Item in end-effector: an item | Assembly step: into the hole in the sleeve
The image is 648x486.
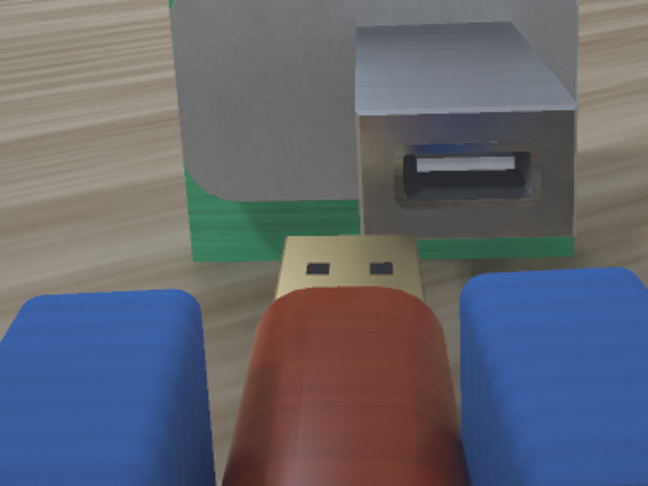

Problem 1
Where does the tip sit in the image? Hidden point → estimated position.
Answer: [351, 257]
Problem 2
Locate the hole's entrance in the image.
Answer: [467, 176]
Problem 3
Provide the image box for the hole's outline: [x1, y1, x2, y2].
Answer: [402, 150, 531, 200]
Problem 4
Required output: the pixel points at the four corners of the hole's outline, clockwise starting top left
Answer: [402, 153], [531, 150], [531, 198], [404, 200]
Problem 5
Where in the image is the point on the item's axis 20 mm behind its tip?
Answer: [347, 424]
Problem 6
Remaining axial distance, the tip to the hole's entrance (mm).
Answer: 6.6 mm
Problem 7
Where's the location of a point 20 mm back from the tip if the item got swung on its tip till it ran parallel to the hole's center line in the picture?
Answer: [348, 435]
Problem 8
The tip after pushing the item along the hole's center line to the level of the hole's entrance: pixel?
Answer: [351, 219]
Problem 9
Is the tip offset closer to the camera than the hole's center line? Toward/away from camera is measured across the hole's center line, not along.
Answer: no
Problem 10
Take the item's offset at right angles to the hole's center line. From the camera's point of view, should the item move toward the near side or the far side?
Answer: Toward the near side.
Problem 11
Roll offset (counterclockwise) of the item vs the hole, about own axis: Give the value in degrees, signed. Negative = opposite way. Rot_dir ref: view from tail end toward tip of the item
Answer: 0
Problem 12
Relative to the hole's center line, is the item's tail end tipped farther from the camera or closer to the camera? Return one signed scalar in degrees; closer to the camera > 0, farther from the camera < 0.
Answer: 2
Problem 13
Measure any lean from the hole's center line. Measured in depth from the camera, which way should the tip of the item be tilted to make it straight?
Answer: Toward the camera
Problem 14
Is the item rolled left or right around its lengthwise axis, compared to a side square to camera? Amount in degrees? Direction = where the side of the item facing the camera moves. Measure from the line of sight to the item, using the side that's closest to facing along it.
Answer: left, 3°
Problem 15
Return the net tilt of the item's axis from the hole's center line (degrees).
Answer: 2°
